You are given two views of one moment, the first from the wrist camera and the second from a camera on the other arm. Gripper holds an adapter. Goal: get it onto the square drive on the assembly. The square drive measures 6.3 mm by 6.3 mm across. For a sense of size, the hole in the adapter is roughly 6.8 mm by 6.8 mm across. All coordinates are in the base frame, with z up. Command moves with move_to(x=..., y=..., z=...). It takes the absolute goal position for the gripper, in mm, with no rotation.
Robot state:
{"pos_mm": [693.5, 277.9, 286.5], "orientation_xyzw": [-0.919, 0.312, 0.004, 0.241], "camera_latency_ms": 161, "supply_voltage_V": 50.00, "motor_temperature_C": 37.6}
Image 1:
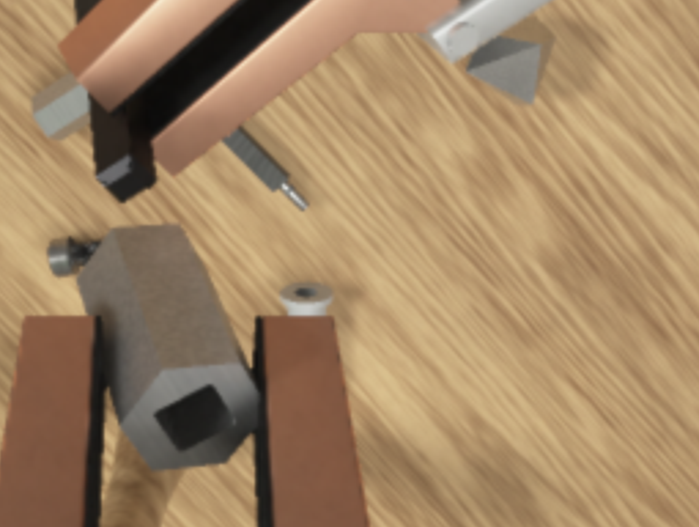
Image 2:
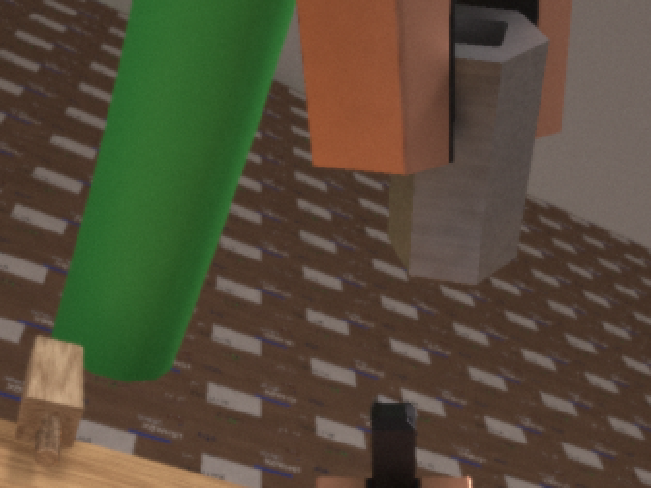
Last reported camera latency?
161 ms
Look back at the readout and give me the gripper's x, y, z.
[693.5, 277.9, 286.5]
